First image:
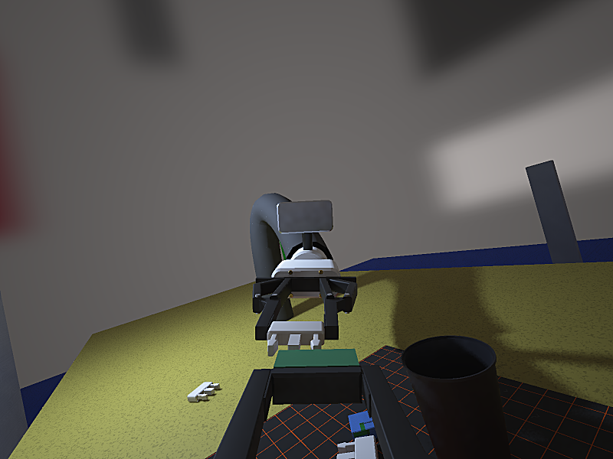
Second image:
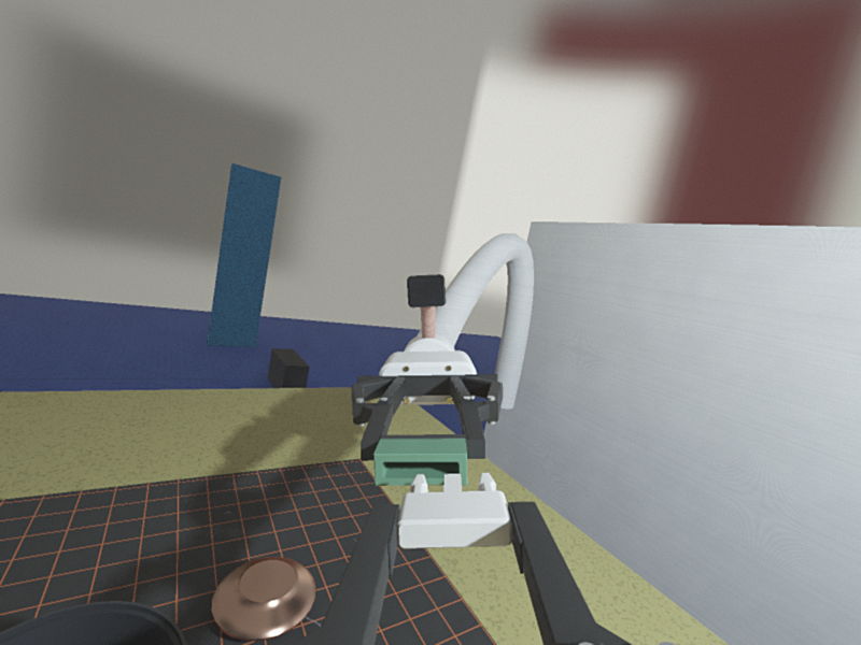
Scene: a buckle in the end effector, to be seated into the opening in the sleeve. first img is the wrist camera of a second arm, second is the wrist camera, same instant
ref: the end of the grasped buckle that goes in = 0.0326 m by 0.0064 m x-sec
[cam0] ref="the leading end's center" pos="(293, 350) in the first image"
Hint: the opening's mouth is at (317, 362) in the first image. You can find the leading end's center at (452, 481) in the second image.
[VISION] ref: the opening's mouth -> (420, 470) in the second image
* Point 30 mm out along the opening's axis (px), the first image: (317, 337)
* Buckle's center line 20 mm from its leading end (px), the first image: (296, 336)
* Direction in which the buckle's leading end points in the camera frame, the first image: [-0.03, 0.01, -1.00]
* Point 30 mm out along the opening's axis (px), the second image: (415, 508)
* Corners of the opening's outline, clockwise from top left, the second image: (381, 461), (459, 461), (459, 478), (382, 478)
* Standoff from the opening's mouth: 11.6 mm
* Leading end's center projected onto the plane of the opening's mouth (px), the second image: (452, 468)
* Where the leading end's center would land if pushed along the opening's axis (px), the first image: (291, 361)
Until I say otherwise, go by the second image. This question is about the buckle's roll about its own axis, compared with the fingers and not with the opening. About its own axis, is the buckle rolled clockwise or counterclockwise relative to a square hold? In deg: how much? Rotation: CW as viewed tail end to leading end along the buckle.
0.2 degrees counterclockwise
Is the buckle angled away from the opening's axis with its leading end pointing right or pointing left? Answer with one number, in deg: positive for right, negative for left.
0.0
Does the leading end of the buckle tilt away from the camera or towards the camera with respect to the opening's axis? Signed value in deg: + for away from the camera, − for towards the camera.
0.0
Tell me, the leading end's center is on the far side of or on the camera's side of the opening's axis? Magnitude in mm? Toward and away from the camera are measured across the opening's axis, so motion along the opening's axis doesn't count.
1.7 mm to the camera's side
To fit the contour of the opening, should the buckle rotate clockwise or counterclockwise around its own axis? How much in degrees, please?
1.3 degrees clockwise
